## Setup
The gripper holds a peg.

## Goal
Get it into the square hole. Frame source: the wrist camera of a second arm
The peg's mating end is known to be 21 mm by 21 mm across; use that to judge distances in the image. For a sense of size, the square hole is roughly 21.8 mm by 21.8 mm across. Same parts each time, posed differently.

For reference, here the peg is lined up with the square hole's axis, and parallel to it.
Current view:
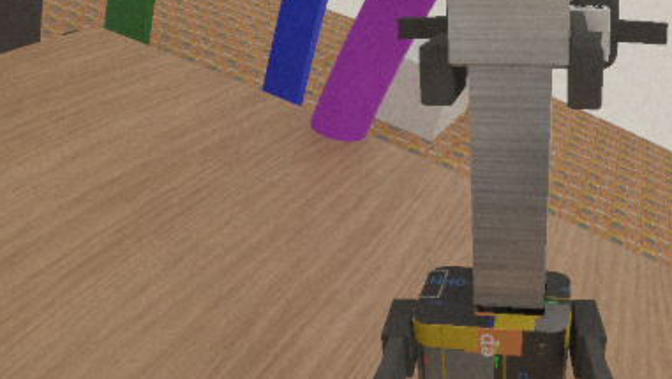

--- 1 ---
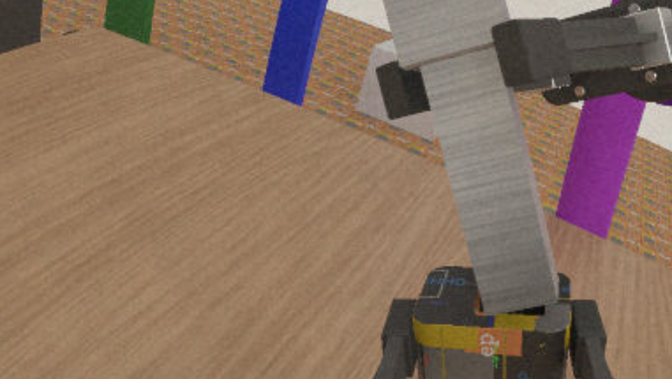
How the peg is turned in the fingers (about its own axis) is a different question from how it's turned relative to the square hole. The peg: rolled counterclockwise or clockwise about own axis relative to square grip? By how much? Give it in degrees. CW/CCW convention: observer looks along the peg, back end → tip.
26.7° counterclockwise
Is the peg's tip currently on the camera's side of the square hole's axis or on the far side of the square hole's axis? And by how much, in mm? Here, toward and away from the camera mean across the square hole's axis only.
9 mm to the camera's side
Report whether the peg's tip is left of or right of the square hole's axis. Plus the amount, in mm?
4 mm right
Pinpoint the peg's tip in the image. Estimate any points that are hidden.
(523, 296)

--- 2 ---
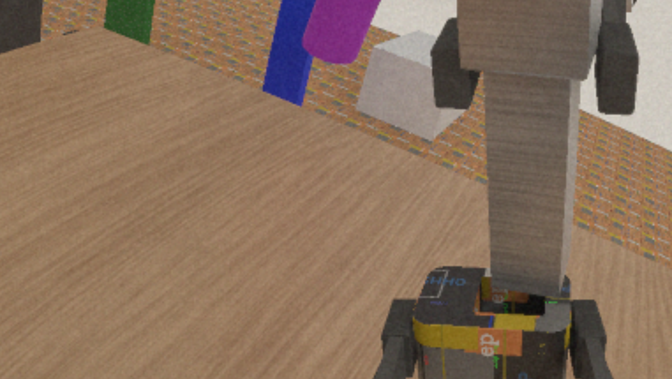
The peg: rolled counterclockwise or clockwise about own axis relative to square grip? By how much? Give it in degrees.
8.7° clockwise
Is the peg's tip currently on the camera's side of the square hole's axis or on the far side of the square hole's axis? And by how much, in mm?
4 mm to the far side
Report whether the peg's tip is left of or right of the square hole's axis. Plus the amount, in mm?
6 mm right
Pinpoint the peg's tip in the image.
(531, 270)

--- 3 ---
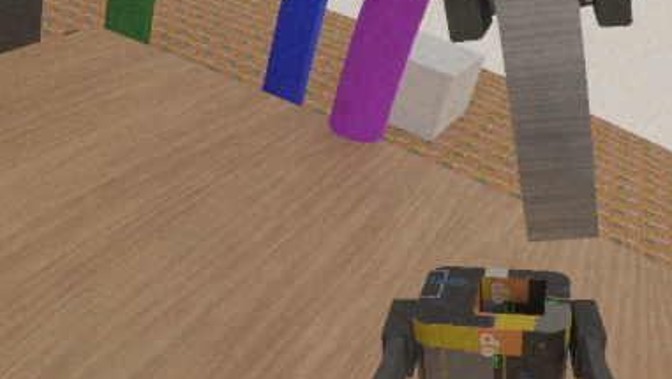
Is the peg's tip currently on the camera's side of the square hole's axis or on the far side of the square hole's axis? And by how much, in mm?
7 mm to the far side
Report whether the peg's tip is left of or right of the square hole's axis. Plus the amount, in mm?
15 mm right
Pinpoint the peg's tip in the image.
(563, 222)

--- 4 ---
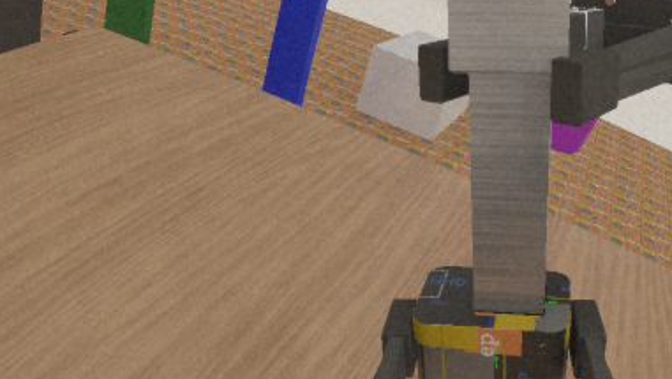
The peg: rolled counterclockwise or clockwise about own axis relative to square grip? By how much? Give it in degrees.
27.8° counterclockwise
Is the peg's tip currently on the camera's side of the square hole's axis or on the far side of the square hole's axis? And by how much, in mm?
0 mm
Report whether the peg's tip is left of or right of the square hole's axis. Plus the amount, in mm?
0 mm
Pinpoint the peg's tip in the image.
(511, 293)

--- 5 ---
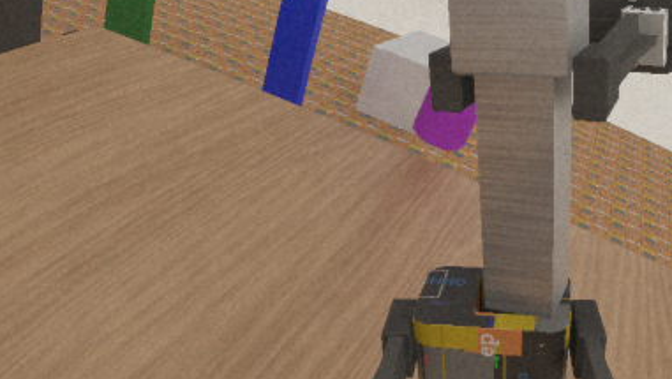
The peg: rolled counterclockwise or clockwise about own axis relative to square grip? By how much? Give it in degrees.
0.0°
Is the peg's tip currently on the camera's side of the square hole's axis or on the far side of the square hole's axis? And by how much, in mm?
1 mm to the camera's side
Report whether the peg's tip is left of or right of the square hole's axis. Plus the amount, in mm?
5 mm right
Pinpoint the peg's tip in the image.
(527, 295)

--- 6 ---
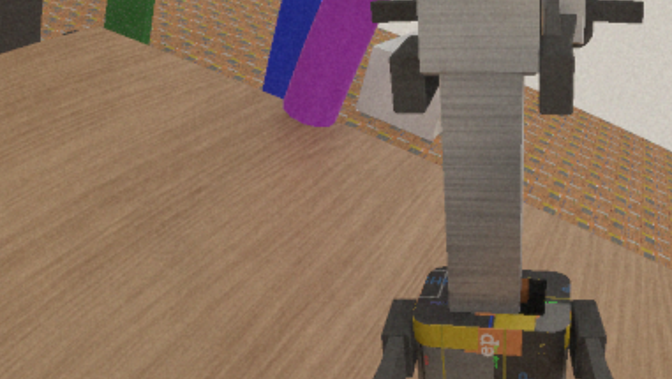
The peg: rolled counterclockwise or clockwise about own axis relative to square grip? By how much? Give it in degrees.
0.0°
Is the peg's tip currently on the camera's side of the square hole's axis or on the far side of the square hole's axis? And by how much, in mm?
0 mm
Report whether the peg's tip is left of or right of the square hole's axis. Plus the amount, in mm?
8 mm left
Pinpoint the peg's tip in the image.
(487, 294)

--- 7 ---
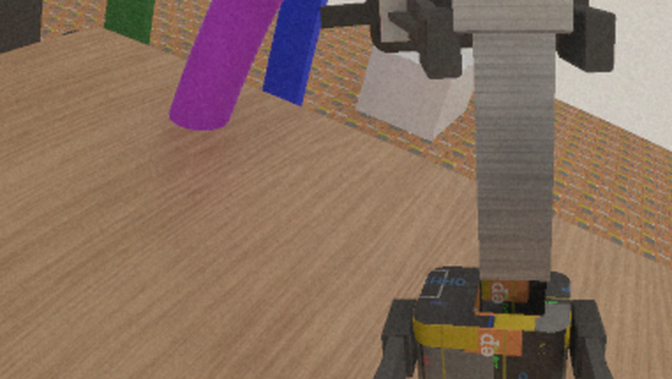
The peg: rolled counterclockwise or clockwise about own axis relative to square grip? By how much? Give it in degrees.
15.8° clockwise
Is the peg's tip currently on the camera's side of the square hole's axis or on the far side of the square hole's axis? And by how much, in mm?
2 mm to the far side
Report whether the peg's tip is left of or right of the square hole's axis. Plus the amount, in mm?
1 mm right
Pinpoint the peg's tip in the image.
(516, 263)
